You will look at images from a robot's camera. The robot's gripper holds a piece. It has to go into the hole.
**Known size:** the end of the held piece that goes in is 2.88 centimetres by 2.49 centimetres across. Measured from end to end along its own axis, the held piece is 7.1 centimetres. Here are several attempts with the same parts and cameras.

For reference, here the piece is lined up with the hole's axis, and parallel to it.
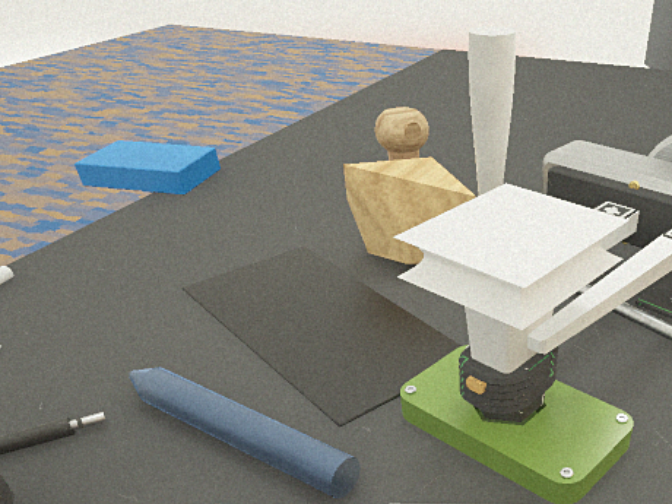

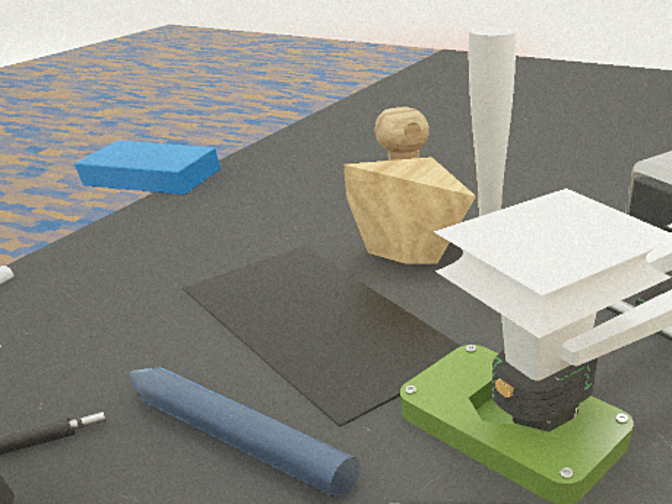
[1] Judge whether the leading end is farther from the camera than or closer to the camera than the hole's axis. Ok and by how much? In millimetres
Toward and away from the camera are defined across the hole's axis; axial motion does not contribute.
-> 4 mm closer

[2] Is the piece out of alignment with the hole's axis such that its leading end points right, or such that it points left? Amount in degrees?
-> 0.0°

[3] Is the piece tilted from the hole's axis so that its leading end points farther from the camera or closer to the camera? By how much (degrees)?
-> 0.0°

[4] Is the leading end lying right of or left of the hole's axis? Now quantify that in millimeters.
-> 13 mm right

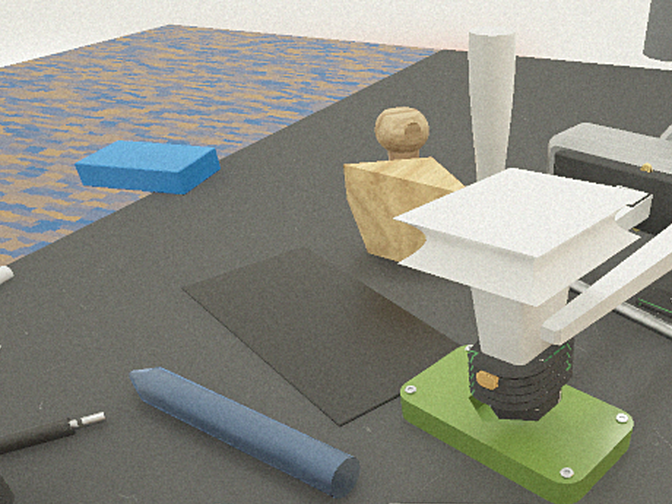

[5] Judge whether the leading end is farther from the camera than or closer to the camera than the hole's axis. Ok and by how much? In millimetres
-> 14 mm closer

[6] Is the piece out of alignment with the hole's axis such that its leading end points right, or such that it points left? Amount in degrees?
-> 2.4° right

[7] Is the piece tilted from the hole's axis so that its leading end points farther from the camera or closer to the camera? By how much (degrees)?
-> 3.4° closer

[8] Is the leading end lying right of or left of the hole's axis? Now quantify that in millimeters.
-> 5 mm right

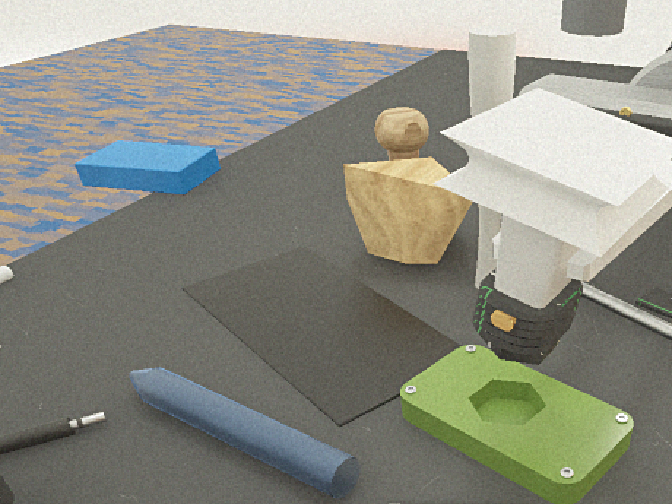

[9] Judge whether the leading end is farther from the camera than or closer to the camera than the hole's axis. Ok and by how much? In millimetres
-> 6 mm closer

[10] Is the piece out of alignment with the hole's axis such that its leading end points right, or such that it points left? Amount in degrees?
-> 10.0° left

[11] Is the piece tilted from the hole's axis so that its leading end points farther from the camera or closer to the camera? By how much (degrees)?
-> 3.1° farther

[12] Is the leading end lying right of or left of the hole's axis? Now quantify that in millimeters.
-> 3 mm right

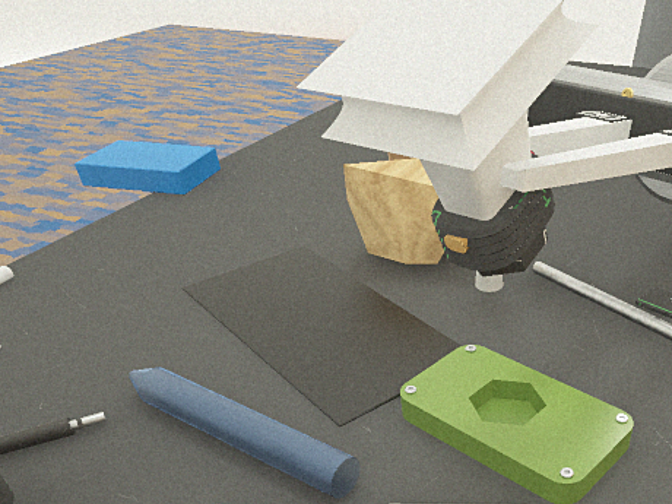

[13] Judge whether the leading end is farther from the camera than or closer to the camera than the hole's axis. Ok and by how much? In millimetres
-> 2 mm farther

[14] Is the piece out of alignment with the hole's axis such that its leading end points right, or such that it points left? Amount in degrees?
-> 13.7° right

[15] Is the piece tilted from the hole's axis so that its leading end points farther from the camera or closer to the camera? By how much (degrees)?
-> 16.6° farther

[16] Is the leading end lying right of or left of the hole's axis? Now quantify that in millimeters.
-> 3 mm left

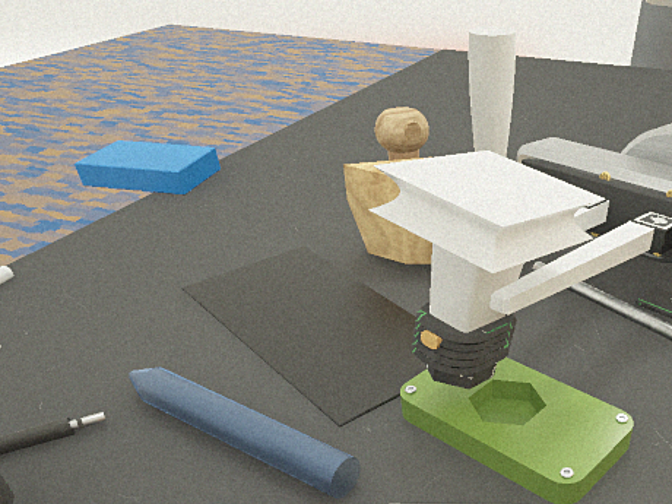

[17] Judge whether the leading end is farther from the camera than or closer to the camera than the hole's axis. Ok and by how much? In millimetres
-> 4 mm farther

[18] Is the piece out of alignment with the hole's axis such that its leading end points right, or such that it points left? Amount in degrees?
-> 10.7° left

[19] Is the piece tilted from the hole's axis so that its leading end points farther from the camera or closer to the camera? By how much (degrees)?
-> 4.2° closer

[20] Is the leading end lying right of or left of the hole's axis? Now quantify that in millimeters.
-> 20 mm left

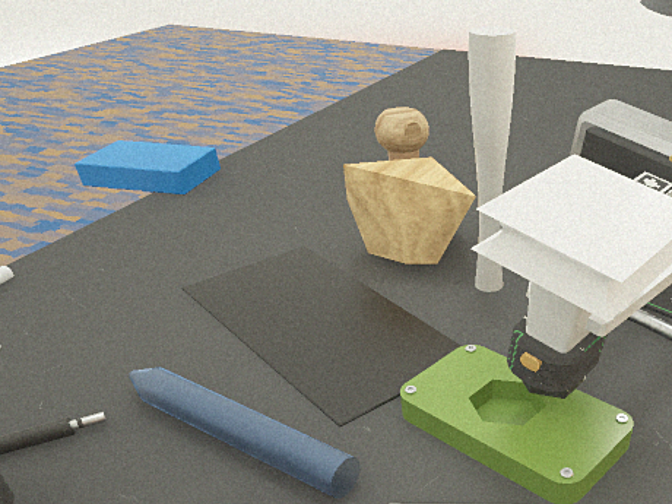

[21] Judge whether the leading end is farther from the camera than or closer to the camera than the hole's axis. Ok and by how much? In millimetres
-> 9 mm farther

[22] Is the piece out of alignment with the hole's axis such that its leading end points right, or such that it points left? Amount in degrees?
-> 7.9° left

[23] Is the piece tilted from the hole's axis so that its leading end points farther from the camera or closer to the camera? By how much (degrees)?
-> 5.4° farther

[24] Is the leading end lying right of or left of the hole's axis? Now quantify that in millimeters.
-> 16 mm right

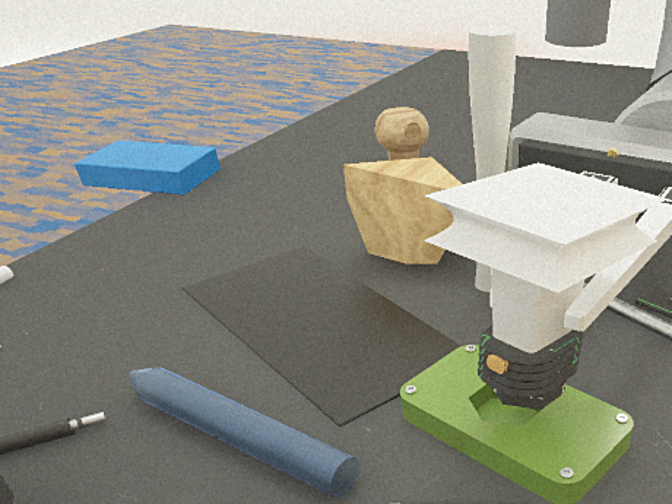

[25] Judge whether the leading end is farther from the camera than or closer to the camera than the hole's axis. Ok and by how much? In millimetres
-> 6 mm closer

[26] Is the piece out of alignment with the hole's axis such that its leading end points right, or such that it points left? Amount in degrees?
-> 3.1° left

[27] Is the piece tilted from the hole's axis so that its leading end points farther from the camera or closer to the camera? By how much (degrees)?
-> 4.5° closer

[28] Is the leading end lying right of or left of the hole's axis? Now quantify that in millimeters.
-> 7 mm right
